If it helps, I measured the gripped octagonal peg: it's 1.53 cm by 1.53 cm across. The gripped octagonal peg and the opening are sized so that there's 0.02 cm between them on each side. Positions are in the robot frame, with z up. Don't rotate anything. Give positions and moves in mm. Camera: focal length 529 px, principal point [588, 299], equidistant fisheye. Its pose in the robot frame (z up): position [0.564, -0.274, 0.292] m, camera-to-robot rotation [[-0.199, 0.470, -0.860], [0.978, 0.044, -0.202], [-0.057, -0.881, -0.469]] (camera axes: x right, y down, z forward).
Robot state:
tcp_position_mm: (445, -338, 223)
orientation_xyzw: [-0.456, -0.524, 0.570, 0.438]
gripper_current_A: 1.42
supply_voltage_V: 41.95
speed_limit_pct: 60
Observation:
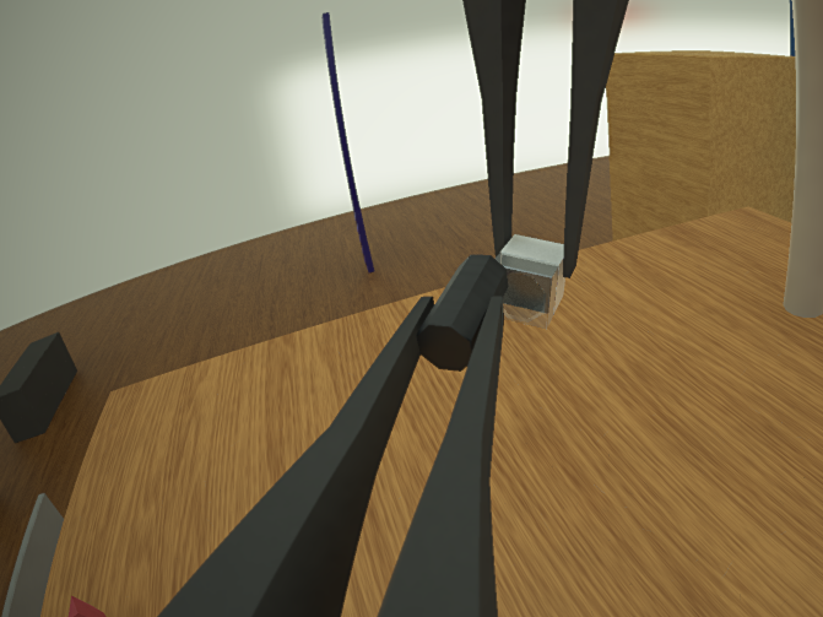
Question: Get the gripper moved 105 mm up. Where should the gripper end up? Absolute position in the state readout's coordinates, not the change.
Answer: (445, -338, 328)
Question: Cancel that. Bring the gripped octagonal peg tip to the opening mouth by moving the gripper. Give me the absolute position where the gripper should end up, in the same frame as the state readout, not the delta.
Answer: (441, -329, 214)
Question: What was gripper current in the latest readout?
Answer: 1.42 A
